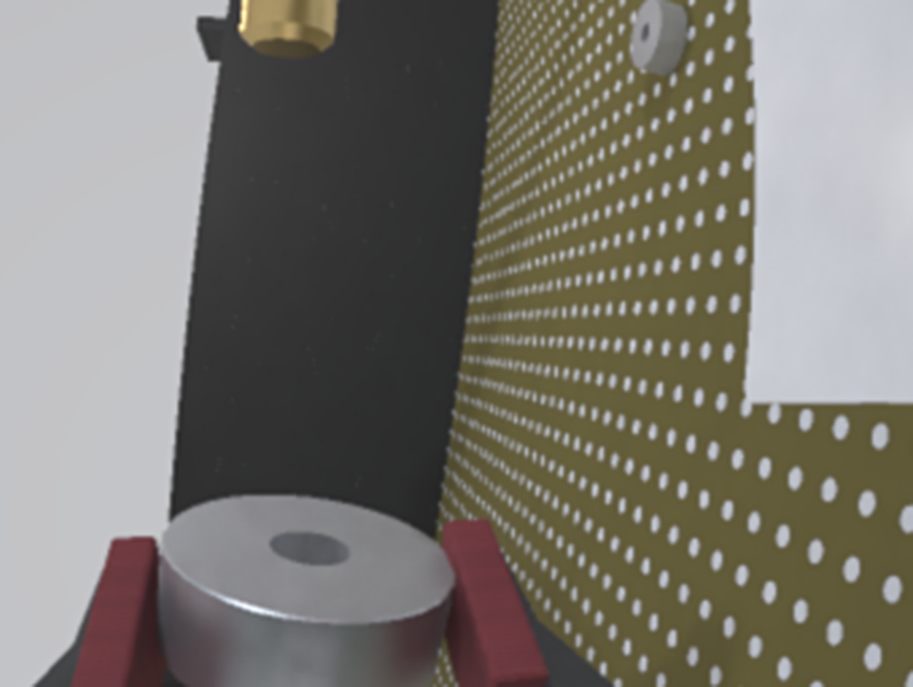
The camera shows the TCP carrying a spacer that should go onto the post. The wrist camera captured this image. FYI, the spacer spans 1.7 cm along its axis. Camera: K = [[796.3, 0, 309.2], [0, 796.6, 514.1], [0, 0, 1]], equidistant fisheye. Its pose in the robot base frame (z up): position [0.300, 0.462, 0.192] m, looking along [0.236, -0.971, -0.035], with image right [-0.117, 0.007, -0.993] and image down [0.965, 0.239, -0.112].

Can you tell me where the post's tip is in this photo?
[286, 48]
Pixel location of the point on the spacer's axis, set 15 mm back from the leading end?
[298, 632]
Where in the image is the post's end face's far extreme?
[286, 57]
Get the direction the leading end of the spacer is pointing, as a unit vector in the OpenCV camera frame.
[0.13, -0.92, -0.36]
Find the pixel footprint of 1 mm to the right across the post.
8.0
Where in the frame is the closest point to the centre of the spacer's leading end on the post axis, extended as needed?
[246, 577]
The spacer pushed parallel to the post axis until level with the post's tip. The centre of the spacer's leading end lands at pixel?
[349, 82]
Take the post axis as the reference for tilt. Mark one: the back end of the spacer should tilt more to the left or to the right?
right
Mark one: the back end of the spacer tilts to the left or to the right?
left
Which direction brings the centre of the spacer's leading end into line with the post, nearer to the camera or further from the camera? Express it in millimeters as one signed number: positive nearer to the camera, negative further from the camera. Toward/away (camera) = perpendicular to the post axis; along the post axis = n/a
14.7
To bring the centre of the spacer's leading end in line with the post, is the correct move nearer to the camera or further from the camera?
Nearer
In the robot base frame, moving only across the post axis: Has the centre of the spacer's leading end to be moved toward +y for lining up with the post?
Yes
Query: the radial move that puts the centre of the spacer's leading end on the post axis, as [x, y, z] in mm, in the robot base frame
[0.9, 14.7, 8.7]
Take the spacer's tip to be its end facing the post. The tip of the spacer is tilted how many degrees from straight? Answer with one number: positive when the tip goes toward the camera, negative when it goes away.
+5.3°
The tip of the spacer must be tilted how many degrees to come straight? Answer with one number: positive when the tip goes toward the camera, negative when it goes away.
-5.3°
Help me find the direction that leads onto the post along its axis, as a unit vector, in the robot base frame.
[-1.00, 0.04, 0.04]
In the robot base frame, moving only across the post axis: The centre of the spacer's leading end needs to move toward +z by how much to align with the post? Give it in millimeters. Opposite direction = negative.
8.7
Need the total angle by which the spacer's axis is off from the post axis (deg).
5.9°
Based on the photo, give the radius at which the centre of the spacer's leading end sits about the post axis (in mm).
17.1 mm
